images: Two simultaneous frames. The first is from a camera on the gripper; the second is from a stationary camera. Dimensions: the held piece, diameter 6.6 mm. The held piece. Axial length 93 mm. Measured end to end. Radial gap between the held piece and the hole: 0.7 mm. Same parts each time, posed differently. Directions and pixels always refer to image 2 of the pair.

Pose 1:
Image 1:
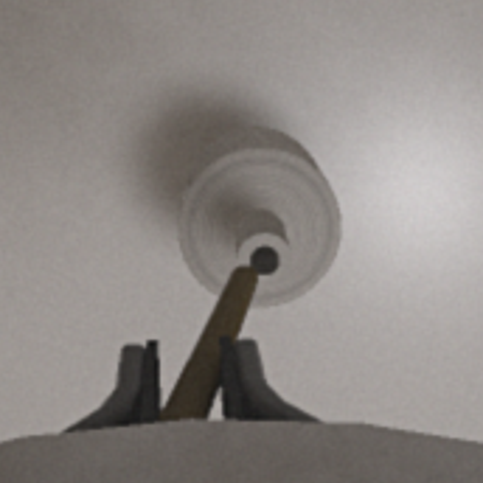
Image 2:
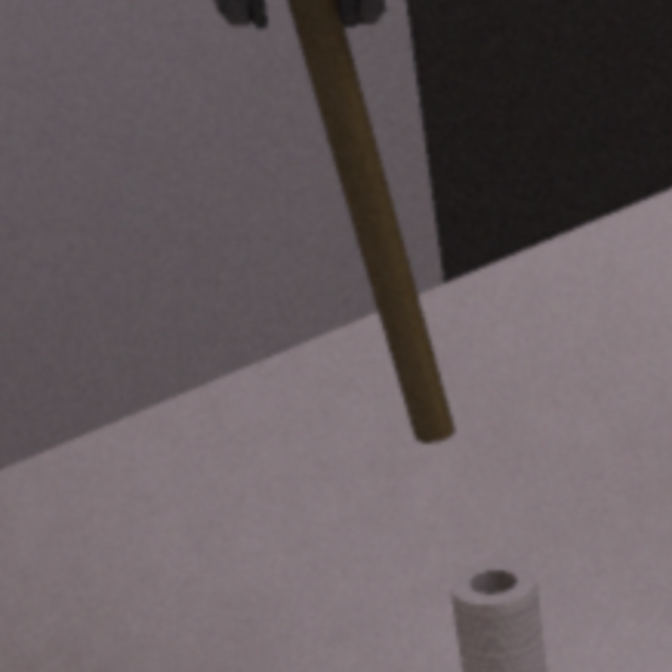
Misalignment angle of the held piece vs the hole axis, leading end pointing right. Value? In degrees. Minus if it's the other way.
+7

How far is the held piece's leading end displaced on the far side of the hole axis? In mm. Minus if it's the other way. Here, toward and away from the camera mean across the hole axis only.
+2.3
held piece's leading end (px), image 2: x=435, y=434

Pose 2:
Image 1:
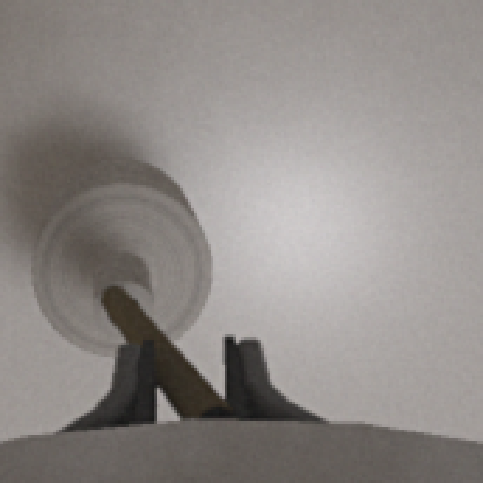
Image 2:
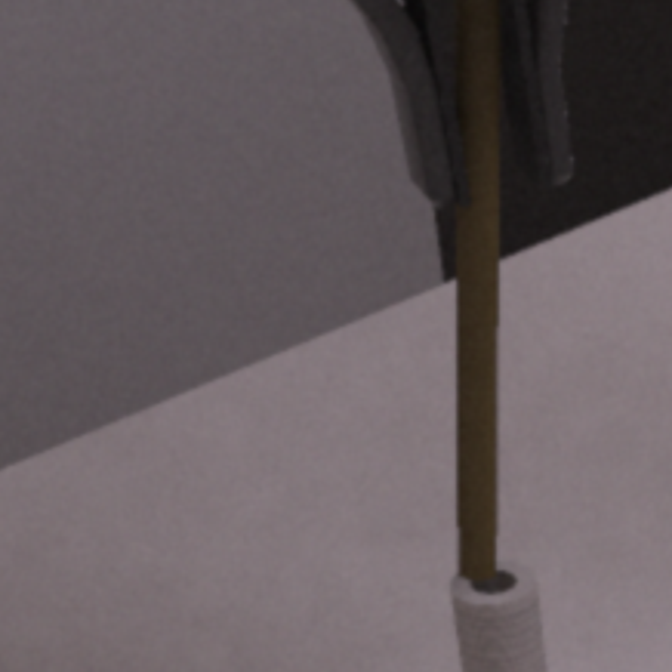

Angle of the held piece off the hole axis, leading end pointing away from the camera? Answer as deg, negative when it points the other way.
-7

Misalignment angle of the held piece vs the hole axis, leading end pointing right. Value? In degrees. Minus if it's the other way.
-7

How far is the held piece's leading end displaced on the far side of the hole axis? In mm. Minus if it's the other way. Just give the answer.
+2.5
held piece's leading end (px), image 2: x=477, y=572

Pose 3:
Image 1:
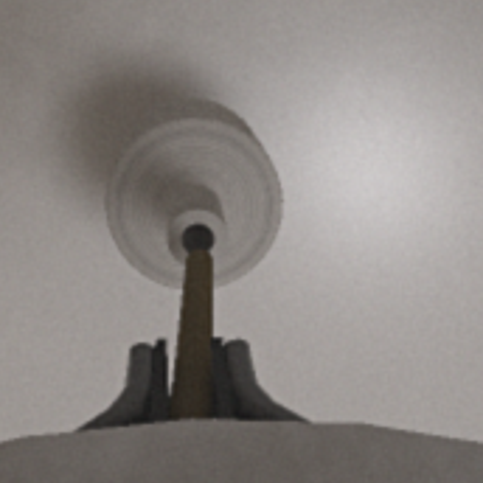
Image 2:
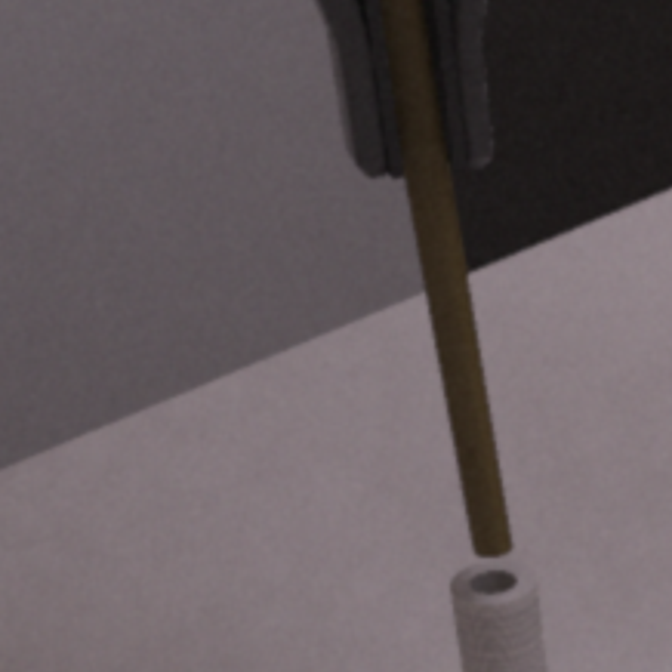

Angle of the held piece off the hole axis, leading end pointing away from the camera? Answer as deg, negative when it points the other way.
0

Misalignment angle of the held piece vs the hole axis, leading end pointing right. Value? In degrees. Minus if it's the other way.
+2

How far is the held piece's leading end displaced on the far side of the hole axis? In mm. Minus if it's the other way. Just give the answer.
-3.3
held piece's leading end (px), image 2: x=493, y=548

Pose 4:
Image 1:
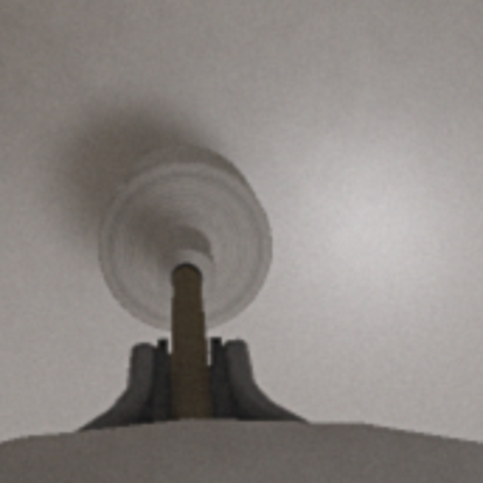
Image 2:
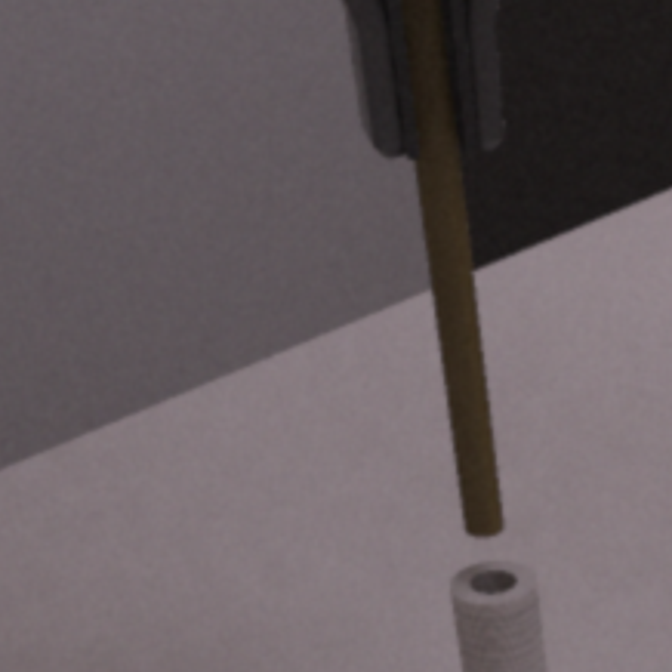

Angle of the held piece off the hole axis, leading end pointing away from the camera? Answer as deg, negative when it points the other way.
0

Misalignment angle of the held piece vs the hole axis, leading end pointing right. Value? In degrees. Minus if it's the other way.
0

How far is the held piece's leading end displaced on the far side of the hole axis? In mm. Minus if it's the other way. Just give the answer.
+1.8
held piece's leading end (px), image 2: x=484, y=528

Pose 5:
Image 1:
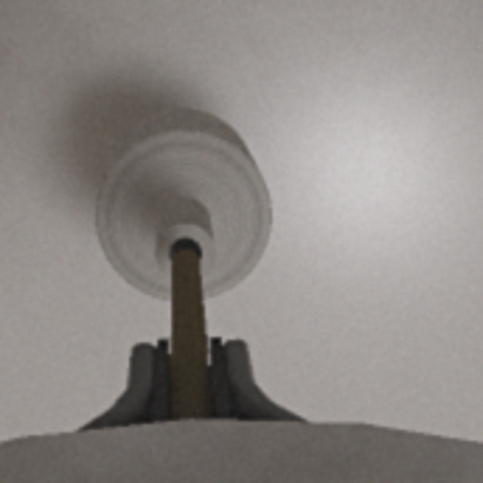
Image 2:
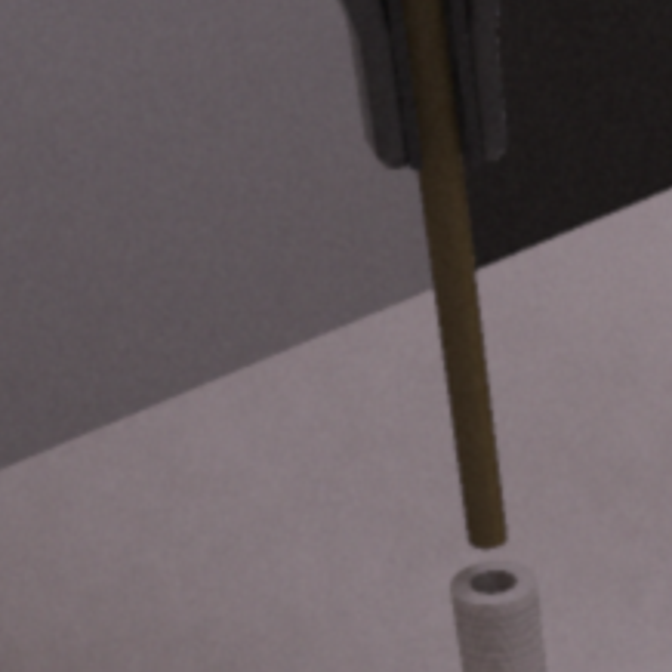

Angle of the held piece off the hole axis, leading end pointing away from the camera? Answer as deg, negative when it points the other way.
0

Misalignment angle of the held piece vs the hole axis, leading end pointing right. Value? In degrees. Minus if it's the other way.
0

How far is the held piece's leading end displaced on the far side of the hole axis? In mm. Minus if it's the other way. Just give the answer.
0.0
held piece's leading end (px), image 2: x=487, y=539
